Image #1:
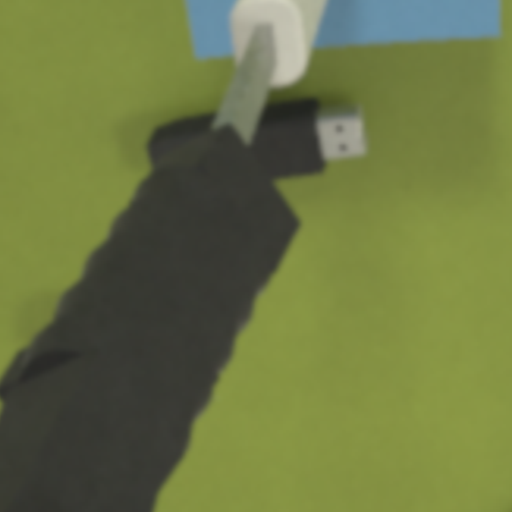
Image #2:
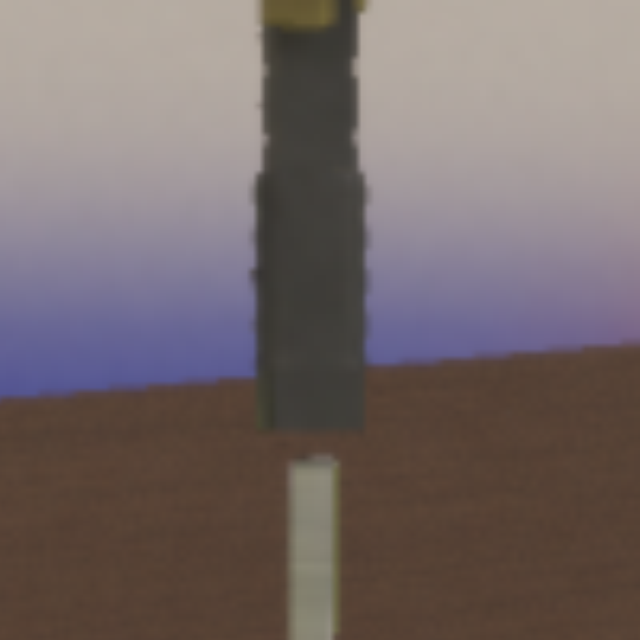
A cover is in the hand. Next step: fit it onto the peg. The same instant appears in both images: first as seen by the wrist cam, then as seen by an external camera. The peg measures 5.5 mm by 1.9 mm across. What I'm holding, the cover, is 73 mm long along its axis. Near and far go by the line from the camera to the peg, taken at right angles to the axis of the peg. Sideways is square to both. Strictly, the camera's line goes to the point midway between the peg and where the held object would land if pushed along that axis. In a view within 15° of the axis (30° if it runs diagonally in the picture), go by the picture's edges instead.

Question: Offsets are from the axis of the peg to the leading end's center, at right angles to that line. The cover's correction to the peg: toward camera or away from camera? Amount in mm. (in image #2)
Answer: Away from camera, 2 mm.
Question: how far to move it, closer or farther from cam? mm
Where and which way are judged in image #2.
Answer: farther, 2 mm
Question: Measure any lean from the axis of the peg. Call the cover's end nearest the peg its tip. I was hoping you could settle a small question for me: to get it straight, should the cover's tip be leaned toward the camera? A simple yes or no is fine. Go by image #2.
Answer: No
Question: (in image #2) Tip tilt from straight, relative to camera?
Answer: 10° toward the camera.
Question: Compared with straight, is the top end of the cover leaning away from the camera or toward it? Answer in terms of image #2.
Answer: Away
